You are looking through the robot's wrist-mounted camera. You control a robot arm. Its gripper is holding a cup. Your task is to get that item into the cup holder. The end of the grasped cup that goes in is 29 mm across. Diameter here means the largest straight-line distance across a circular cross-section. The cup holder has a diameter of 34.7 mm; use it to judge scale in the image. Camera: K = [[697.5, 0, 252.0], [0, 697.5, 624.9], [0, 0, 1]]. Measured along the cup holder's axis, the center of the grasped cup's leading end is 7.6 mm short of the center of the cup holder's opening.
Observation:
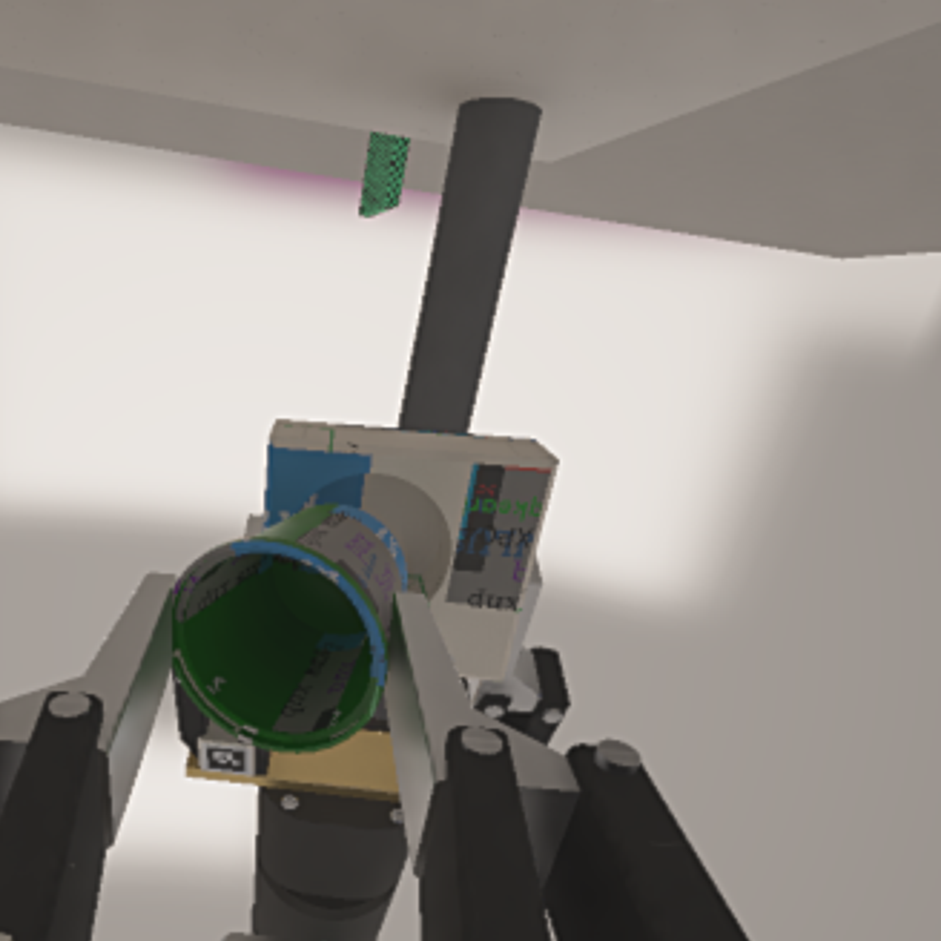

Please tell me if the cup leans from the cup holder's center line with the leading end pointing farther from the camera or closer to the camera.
Farther
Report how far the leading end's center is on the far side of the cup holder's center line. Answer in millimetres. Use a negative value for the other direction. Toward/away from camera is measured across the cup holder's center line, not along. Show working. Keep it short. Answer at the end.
Leading end at (335, 573), cup holder at (367, 554)
Gap along the axis ≈ 7.6 mm
Pushed straight in, it lands at (336, 559)
Its miss has a component of 3.7 px farther from the camera
Scale that way ≈ 4.41 px/mm
Offset = 3.7 / 4.41 = 0.8 mm
Answer: 0.8
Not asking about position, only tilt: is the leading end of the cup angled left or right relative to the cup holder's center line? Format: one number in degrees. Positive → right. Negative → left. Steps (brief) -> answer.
Leading end at (335, 573)
30 mm back along its center line: (283, 635)
If it were straight, that would be at (334, 642)
The difference has a component of 50.9 px left
At about 6.0 px/mm, that's 50.9 / 6.0 = 8.5 mm
Its back end leans asin(8.5 / 30) = 16° that way, so its leading end points right
Answer: 16
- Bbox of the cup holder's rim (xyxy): [285, 473, 451, 627]
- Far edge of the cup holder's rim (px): (369, 627)
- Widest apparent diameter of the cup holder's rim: 166 px
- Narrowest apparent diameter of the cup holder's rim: 153 px
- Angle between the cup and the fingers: 19 deg
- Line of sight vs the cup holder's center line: 21 deg
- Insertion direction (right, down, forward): [0.11, -0.45, 0.89]
